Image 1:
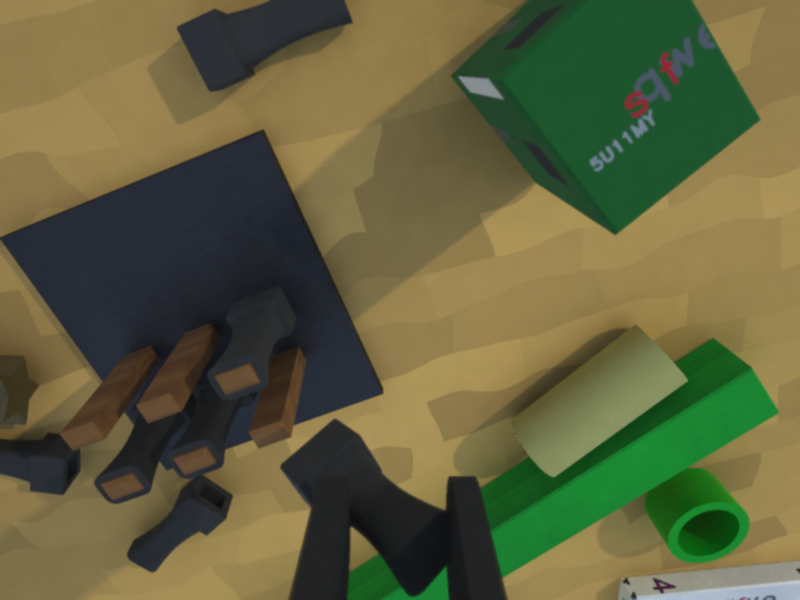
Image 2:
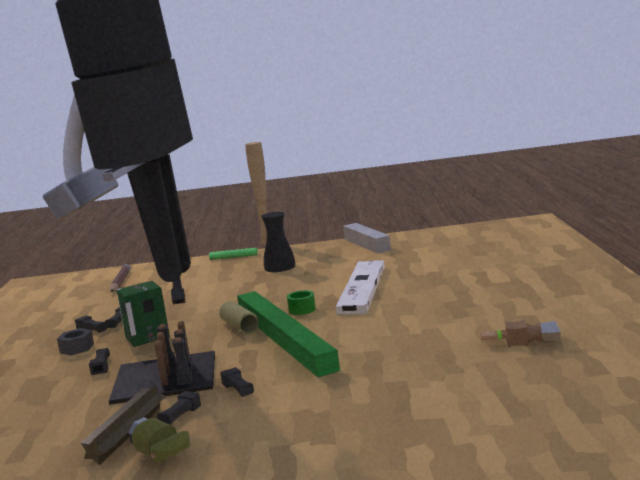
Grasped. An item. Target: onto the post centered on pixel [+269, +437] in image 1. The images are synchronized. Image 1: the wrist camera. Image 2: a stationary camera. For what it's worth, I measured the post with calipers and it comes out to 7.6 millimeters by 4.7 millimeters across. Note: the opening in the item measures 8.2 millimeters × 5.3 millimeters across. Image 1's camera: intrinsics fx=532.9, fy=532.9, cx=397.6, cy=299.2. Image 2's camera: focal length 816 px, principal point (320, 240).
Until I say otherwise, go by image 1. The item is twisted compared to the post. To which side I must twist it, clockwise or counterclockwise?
Clockwise
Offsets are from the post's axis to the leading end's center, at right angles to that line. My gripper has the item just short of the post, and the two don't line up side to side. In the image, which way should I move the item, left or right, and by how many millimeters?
Left, 10.4 mm
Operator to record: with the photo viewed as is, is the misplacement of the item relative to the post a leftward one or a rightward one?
Rightward
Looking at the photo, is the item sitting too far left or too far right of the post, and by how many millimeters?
Too far right, 10.4 mm
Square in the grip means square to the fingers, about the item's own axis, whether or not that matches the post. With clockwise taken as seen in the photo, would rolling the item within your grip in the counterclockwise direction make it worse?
Yes
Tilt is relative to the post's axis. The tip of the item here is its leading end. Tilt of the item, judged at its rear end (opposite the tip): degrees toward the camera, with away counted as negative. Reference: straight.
20°
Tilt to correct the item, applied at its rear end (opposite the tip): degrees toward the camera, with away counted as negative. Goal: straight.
-20°
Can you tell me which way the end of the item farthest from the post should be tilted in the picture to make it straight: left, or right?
Left
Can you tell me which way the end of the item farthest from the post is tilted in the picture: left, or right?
Right
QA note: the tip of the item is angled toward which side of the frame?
Left
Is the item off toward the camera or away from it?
toward
